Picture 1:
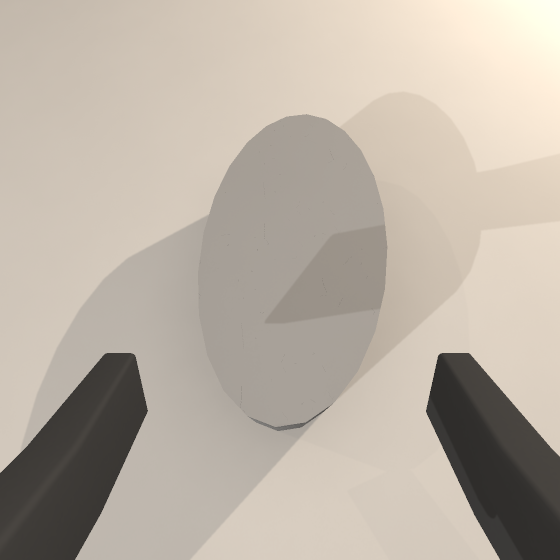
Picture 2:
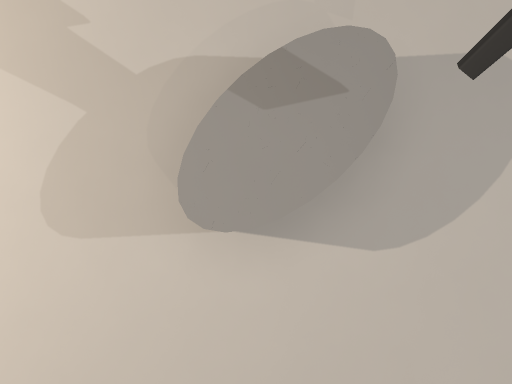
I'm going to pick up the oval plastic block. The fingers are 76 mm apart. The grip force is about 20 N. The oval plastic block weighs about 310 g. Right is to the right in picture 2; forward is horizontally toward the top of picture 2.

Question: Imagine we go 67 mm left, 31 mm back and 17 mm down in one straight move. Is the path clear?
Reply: Yes
